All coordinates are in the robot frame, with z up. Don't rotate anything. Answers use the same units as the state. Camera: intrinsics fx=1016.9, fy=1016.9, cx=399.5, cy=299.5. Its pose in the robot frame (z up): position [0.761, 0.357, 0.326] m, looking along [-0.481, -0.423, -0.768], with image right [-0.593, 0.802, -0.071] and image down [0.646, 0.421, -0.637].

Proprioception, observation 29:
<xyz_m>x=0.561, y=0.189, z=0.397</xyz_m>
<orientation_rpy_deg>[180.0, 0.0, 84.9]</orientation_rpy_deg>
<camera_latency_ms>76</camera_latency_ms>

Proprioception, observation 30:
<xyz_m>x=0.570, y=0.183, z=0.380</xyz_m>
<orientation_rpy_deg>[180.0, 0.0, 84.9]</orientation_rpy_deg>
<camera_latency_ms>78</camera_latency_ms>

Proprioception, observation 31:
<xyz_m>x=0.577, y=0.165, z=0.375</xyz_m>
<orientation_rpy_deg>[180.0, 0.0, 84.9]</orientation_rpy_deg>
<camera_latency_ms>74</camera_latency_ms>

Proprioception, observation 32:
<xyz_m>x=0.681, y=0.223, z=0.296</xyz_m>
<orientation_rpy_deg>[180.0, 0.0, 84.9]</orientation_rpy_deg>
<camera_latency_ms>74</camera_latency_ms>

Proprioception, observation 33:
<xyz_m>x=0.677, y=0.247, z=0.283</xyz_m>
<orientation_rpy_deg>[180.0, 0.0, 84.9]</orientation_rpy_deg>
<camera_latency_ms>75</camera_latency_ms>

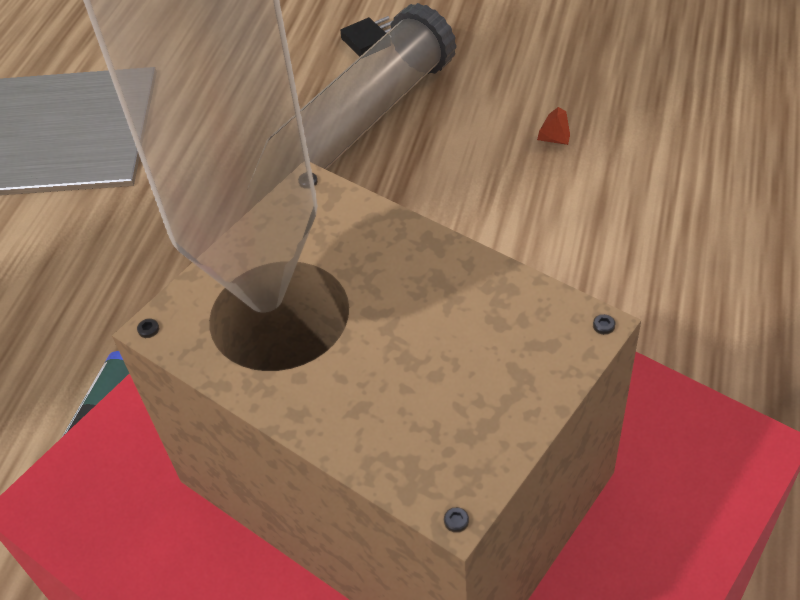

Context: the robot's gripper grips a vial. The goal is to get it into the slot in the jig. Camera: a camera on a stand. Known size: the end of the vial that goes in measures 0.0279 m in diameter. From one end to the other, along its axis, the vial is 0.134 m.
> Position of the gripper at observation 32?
x=0.681, y=0.223, z=0.296

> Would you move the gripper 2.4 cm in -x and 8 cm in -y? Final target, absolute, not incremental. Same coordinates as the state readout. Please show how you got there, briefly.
Now at x=0.677, y=0.247, z=0.283
Move by x=-0.024, y=-0.080, z=0.000
x: 0.677 - 0.024 = 0.653
y: 0.247 - 0.080 = 0.167
z: 0.283 + 0.000 = 0.283
Answer: x=0.653, y=0.167, z=0.283

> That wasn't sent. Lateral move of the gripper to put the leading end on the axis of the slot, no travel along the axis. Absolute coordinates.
x=0.675, y=0.247, z=0.283

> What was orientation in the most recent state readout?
[180.0, 0.0, 84.9]
